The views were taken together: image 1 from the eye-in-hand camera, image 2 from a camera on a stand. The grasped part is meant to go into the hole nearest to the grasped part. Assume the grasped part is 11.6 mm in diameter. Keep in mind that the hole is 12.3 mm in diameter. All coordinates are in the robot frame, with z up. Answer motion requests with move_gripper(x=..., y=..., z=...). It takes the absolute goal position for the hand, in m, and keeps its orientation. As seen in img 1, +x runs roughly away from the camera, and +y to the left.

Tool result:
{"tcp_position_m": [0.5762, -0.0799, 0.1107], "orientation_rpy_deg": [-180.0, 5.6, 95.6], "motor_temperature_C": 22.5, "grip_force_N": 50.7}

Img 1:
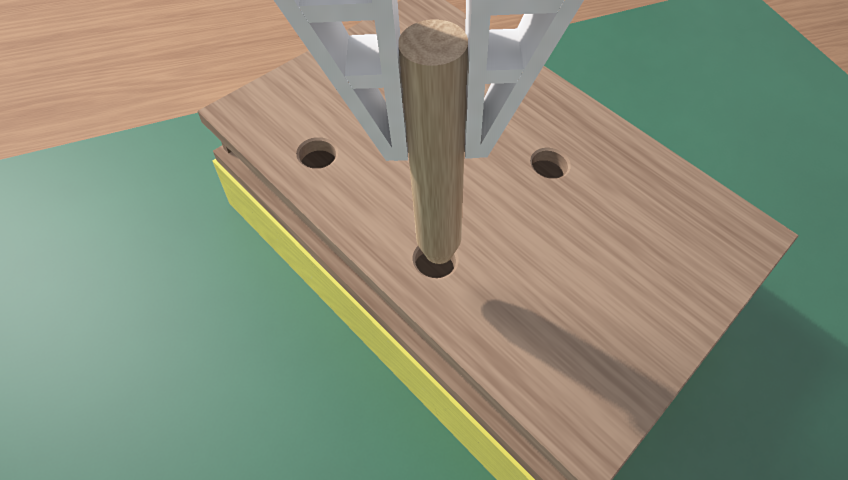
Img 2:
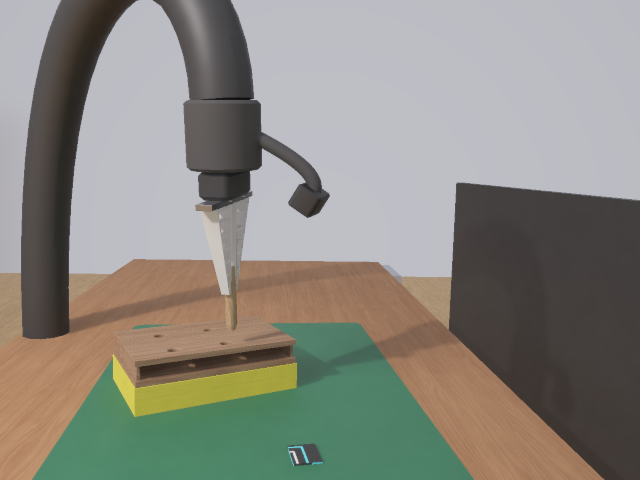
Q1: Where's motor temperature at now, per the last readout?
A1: 22.5 C
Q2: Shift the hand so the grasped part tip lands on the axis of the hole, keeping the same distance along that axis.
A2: move_gripper(x=0.5830, y=-0.0796, z=0.1107)
